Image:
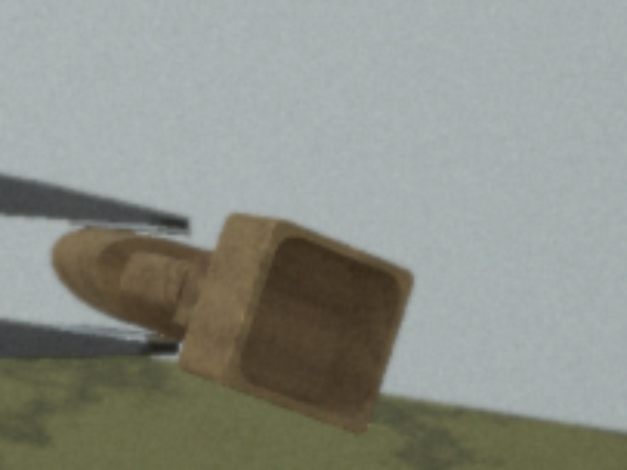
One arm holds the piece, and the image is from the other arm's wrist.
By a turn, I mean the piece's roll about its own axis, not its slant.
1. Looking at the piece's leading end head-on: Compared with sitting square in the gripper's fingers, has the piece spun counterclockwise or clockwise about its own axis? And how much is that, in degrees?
clockwise, 14°
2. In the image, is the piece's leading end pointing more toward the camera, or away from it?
toward
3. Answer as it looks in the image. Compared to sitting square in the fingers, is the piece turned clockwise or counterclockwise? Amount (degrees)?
clockwise, 14°
